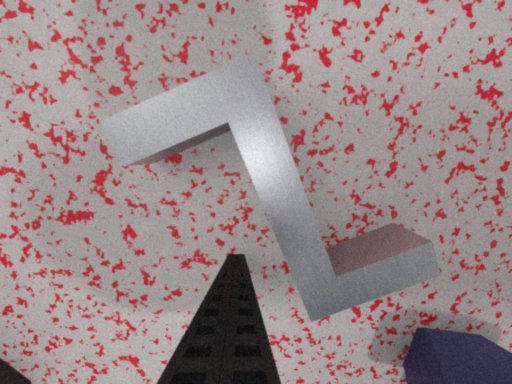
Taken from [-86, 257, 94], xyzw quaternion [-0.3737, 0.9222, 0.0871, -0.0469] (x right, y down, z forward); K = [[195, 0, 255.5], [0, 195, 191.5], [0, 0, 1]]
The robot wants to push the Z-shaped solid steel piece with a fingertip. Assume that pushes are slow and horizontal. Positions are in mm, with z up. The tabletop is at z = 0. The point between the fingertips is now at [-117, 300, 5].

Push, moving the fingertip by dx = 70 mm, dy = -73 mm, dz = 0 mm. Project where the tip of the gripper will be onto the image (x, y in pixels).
[233, 25]

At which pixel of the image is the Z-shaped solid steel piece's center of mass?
[282, 199]

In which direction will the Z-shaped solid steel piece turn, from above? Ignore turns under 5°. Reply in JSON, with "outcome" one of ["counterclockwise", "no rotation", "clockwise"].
{"outcome": "clockwise"}

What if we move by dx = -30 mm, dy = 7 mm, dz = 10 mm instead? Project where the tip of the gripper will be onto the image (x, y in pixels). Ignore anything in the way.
[271, 318]
